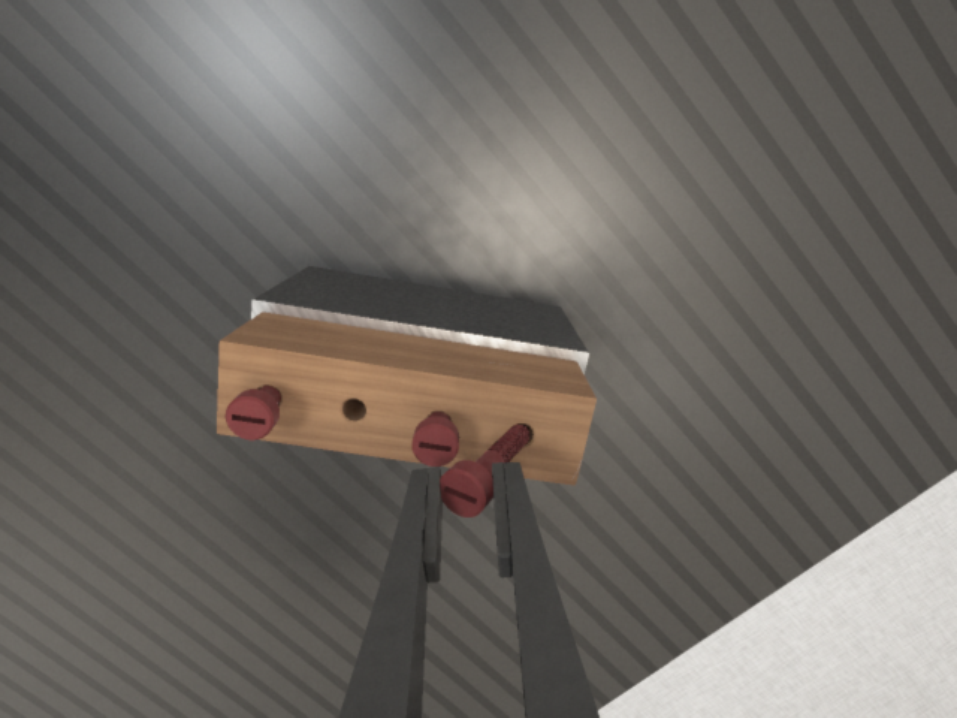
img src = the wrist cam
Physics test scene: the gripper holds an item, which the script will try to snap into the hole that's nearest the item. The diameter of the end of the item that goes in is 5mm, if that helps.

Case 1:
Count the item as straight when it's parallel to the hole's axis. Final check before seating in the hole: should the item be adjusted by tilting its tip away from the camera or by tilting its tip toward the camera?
It should be adjusted by tilting its tip 5° toward the camera.
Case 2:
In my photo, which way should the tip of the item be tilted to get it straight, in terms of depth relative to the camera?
Toward the camera
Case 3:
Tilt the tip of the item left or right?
Left
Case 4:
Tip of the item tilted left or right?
Right
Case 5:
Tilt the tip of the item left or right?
Left
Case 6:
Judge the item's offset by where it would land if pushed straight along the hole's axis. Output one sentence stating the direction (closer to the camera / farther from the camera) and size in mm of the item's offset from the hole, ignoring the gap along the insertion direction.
The item is 0.9 mm closer to the camera.
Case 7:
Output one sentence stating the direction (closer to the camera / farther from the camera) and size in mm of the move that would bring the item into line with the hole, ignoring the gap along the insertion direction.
Move it 0.9 mm farther from the camera.
